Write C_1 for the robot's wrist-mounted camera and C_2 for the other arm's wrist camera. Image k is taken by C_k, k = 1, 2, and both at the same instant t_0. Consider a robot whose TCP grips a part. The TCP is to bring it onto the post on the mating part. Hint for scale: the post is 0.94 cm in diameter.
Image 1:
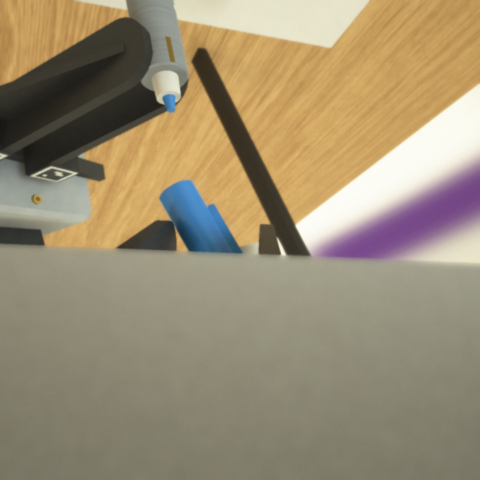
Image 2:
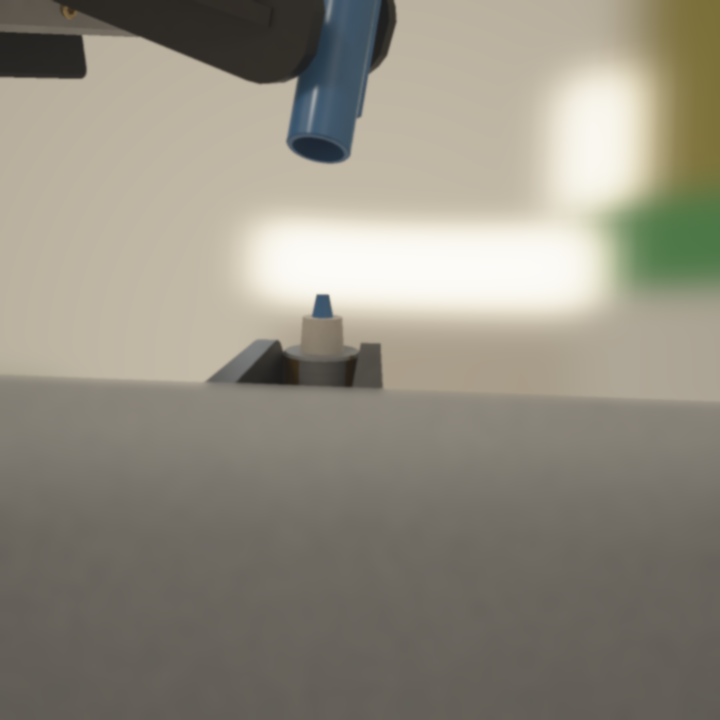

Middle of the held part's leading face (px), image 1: [175, 190]
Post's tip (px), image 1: [171, 110]
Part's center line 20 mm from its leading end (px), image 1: [204, 240]
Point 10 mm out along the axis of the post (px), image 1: [176, 137]
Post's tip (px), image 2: [322, 294]
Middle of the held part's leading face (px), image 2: [318, 149]
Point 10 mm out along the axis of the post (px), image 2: [323, 245]
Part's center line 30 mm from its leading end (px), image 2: [343, 4]
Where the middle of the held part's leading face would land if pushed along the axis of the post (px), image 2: [316, 295]
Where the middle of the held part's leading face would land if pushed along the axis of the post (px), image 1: [161, 113]

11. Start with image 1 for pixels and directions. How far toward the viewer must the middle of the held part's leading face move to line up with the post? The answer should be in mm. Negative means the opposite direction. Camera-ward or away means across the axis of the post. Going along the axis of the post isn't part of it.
+1.2

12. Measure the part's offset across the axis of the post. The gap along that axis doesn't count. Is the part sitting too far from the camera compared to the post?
Yes

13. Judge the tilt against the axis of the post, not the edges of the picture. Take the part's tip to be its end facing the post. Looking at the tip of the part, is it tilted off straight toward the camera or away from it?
Away

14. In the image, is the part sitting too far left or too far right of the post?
Left

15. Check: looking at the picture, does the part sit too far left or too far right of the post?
Too far left

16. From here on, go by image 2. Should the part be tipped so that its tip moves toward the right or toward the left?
Its tip should move toward the right.
